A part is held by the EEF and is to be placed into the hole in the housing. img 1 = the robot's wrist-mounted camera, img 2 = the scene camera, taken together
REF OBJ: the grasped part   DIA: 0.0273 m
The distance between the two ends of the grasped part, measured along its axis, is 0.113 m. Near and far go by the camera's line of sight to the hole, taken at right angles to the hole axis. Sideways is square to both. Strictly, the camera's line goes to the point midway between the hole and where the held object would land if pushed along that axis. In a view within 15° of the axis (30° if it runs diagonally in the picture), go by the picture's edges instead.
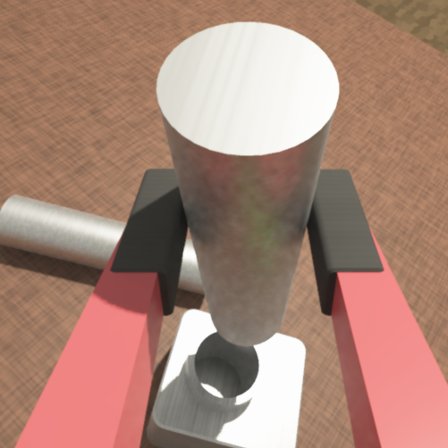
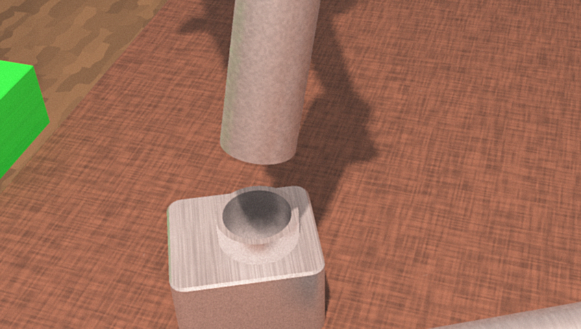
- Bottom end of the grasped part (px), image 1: (247, 307)
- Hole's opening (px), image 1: (227, 362)
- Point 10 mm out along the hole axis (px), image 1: (232, 354)
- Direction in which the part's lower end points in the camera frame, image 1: [-0.01, 0.54, 0.84]
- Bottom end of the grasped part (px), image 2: (258, 145)
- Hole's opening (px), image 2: (256, 213)
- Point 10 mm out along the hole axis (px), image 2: (255, 195)
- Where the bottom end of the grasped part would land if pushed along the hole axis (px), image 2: (264, 224)
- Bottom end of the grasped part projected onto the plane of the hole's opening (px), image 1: (225, 346)
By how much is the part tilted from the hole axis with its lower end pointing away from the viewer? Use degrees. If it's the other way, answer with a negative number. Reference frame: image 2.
-11
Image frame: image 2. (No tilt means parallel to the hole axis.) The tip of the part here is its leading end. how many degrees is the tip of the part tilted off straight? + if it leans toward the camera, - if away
+11°
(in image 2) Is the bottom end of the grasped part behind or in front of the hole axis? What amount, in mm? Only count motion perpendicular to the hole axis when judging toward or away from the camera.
In front, 6.1 mm
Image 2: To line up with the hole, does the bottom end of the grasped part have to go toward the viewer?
No
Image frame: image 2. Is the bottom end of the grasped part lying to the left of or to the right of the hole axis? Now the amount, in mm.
Right, 2.5 mm
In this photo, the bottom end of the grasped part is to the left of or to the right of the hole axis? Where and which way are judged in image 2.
Right
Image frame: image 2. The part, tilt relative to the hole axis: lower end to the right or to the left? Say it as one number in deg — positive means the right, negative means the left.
-11
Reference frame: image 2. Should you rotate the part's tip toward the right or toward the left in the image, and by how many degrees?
Toward the right, 11°
